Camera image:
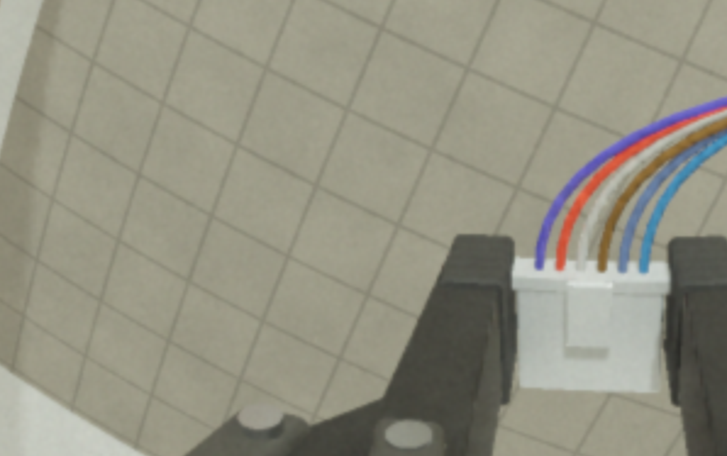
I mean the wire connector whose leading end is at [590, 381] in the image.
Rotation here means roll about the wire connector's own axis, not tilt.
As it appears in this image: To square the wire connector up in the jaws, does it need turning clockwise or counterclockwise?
counterclockwise
